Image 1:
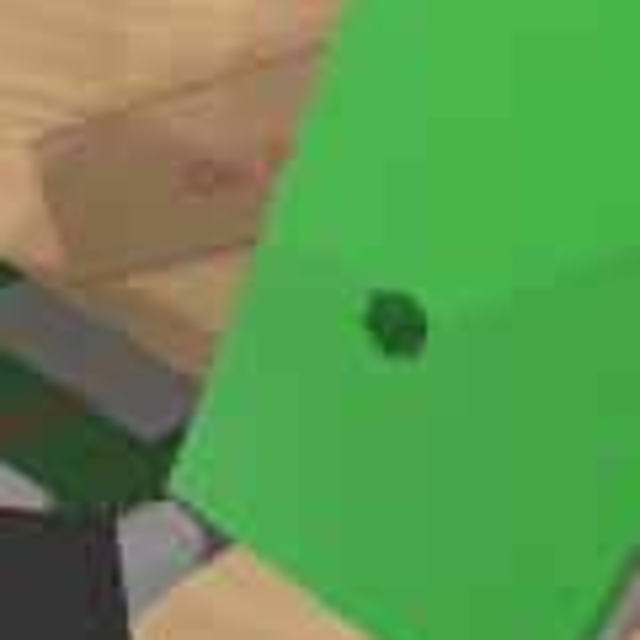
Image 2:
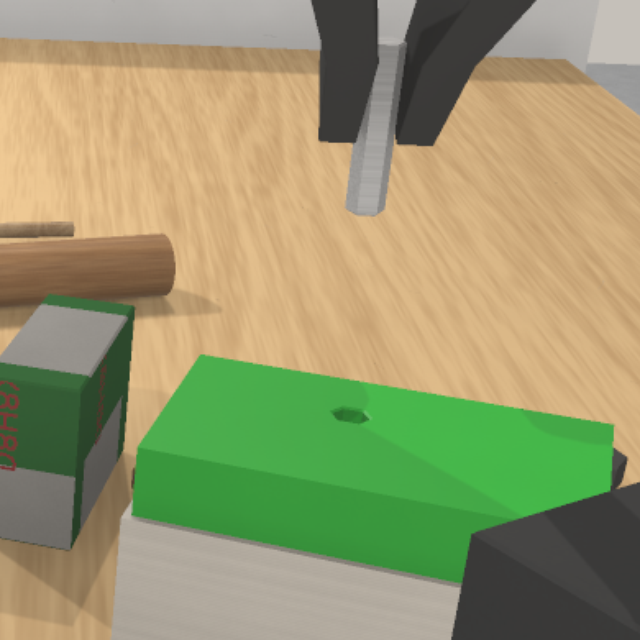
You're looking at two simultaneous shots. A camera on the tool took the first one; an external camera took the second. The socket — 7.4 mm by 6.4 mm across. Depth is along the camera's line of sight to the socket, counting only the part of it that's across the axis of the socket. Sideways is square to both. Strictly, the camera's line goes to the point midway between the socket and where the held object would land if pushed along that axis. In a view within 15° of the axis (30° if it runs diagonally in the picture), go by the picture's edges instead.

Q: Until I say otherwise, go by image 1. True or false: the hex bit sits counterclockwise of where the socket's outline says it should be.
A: True.
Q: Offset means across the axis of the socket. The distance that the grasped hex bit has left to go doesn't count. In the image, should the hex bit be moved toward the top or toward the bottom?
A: Top
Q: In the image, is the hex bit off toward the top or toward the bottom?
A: Bottom
